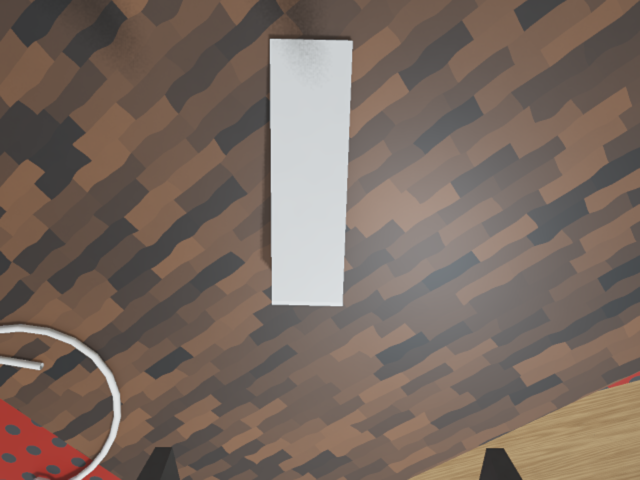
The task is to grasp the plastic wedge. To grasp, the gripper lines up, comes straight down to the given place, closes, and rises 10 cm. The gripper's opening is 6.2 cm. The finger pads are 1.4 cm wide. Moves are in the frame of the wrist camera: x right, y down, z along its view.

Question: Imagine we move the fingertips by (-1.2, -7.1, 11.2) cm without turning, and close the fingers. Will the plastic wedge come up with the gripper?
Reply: Yes.
